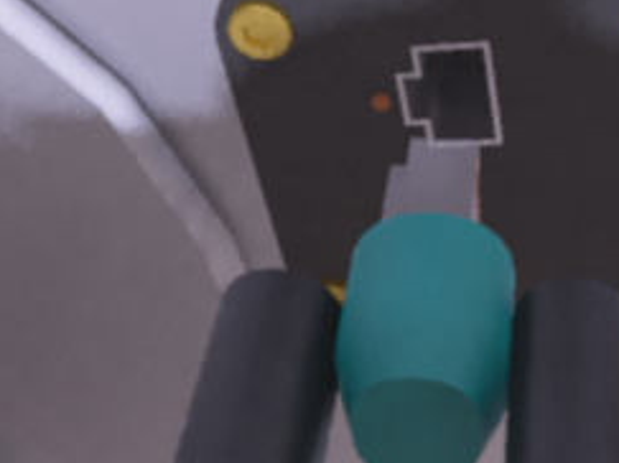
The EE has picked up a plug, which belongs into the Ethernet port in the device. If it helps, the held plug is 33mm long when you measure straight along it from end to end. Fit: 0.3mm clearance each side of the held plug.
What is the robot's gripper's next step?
Roll the plug 6.3 deg counterclockwise, as seen from its tail end. Then guide it straight in.
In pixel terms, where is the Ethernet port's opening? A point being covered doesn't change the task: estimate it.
(458, 96)
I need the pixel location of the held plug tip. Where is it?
(446, 184)
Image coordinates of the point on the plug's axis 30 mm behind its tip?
(420, 402)
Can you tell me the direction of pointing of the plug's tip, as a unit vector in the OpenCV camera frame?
[0.01, -0.69, 0.73]
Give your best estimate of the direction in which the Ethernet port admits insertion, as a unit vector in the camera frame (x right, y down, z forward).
[0.01, -0.69, 0.73]
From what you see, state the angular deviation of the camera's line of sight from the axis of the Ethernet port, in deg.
34.3 deg
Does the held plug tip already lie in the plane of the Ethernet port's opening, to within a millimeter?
No
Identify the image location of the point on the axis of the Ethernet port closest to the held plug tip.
(447, 186)
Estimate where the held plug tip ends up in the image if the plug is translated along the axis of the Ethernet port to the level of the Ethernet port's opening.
(457, 94)
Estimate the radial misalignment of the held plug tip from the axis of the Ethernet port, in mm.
0.3 mm
